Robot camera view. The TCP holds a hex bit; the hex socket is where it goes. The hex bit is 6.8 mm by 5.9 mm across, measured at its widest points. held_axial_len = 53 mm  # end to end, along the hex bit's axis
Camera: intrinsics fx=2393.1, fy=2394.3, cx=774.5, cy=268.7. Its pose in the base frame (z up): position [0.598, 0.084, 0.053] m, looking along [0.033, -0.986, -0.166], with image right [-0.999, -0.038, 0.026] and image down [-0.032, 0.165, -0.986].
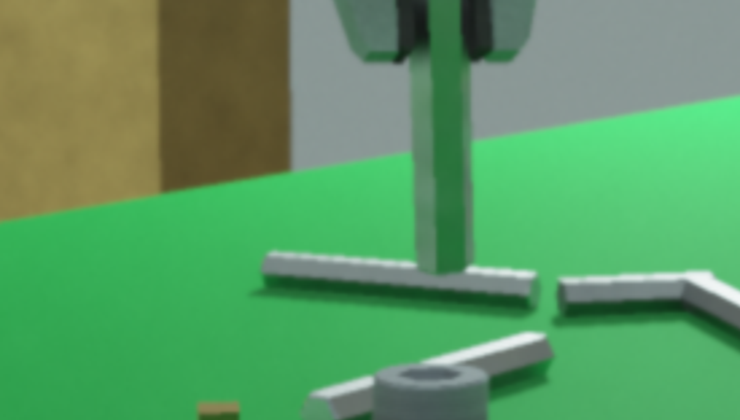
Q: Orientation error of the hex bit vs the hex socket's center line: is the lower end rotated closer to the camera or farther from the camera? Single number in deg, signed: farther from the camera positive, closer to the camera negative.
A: 7

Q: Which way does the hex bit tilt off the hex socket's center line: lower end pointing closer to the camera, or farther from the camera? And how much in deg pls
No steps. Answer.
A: farther, 7 degrees

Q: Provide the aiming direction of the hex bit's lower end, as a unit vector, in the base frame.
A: [-0.01, -0.13, -0.99]

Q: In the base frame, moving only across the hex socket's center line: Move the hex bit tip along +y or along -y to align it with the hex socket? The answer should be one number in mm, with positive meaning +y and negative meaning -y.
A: 1.3

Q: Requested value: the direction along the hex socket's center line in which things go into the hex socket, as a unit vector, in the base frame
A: [0.00, 0.00, -1.00]

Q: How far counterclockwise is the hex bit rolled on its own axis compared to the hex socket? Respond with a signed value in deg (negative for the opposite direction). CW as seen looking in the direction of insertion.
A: 6
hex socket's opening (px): (430, 374)
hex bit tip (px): (445, 268)
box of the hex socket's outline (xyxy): [398, 367, 462, 380]
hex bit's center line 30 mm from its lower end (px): (438, 7)
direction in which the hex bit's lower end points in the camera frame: [-0.02, 0.96, 0.30]
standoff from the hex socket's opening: 12.0 mm
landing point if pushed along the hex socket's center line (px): (445, 372)
